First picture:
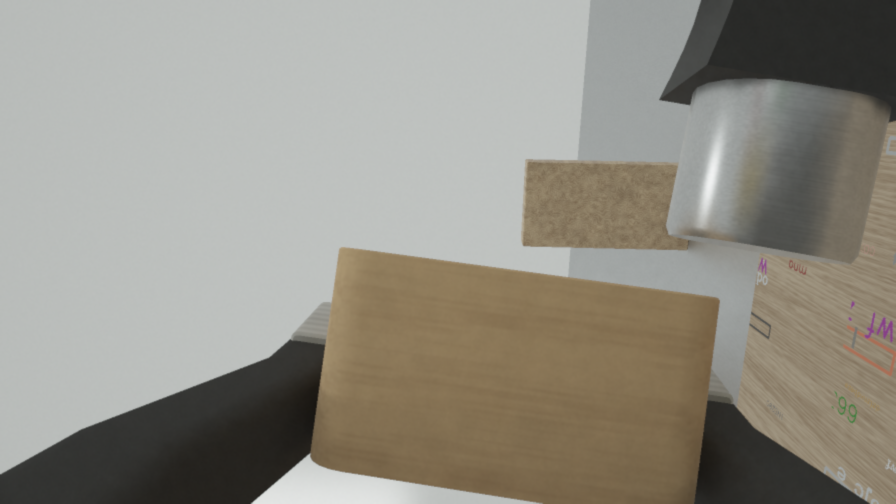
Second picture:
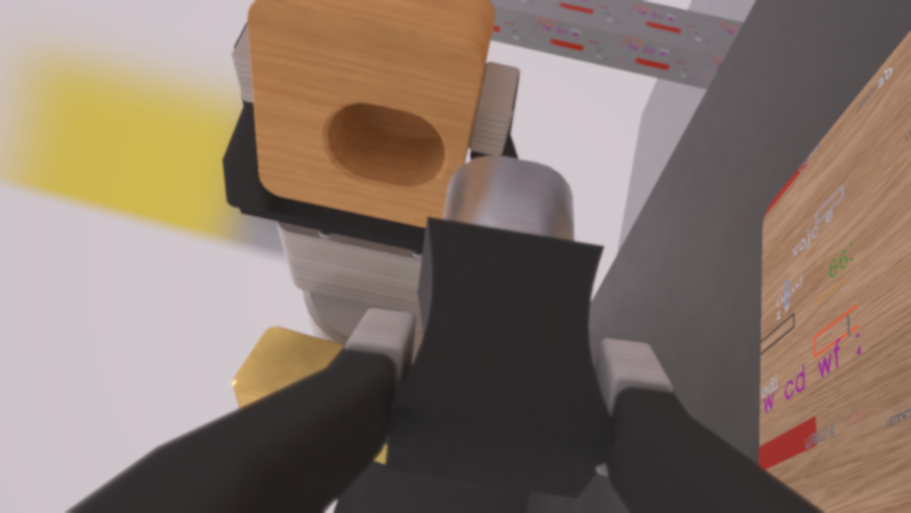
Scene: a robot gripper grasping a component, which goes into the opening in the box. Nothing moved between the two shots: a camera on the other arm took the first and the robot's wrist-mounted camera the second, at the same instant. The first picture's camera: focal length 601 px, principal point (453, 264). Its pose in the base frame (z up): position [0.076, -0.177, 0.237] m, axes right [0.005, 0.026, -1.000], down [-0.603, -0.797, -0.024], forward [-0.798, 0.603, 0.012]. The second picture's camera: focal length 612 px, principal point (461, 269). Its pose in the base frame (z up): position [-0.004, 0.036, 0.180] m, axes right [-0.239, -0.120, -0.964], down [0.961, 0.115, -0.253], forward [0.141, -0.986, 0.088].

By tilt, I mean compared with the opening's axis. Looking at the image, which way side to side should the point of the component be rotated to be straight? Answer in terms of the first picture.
Right

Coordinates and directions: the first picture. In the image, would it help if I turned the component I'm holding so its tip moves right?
Yes

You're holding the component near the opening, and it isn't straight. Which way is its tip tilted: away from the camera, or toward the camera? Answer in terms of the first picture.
away

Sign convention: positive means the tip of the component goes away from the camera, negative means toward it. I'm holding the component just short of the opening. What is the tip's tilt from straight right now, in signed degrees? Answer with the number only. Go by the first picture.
4

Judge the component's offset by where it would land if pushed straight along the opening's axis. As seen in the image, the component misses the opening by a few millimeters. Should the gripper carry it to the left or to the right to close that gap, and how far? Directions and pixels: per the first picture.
To the left, 31.0 mm

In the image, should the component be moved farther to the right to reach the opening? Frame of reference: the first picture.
No

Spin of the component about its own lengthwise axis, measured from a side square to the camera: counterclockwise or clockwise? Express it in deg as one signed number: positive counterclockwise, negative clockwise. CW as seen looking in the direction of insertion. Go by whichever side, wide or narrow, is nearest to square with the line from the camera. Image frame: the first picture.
24

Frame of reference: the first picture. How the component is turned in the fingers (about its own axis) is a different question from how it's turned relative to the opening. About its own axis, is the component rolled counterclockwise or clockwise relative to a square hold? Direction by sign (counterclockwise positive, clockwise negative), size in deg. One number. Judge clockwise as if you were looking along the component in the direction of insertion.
-5
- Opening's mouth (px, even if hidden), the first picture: (557, 278)
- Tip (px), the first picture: (755, 249)
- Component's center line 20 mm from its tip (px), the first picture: (780, 131)
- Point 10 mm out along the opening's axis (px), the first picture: (565, 220)
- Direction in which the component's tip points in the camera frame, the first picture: [-0.18, 0.98, 0.06]
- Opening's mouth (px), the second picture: (385, 149)
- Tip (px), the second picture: (509, 193)
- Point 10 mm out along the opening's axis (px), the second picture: (376, 171)
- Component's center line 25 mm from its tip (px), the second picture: (505, 271)
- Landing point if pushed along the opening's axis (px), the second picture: (512, 171)
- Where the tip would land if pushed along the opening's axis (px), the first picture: (748, 304)

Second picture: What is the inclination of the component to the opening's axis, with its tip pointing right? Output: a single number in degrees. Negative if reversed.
-3

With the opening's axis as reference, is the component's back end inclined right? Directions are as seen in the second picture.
Yes
